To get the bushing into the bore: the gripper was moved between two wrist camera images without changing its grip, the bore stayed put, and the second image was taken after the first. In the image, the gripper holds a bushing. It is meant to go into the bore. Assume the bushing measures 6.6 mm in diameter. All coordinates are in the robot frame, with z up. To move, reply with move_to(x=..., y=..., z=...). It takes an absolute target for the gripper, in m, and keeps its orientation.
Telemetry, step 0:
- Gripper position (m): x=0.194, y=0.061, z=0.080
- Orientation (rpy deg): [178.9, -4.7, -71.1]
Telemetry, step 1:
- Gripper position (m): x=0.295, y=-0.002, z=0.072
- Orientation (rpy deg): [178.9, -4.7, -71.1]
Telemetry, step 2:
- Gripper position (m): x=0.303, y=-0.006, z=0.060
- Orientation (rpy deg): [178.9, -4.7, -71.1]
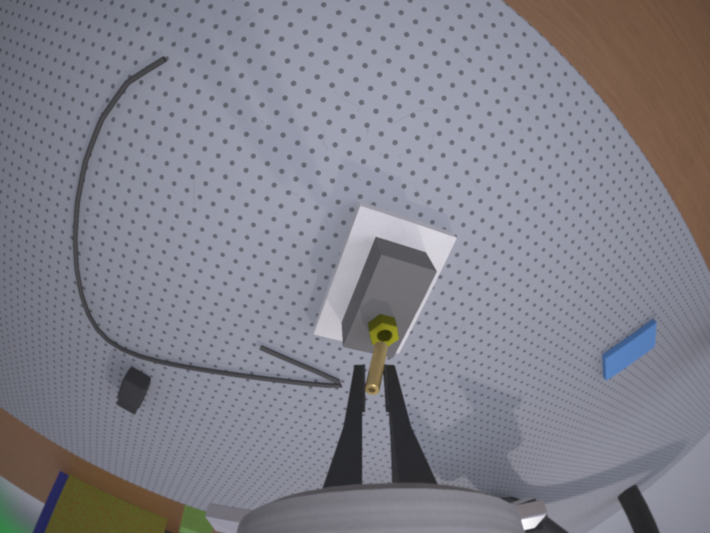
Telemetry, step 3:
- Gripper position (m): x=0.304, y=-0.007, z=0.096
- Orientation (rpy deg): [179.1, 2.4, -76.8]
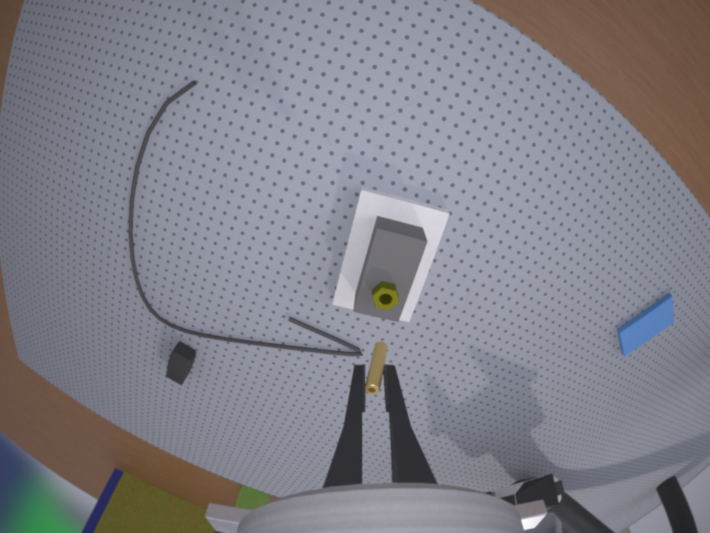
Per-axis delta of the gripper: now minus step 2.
x=0.001, y=-0.001, z=0.036
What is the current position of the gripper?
x=0.304, y=-0.007, z=0.096
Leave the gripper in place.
move_to(x=0.304, y=-0.007, z=0.096)
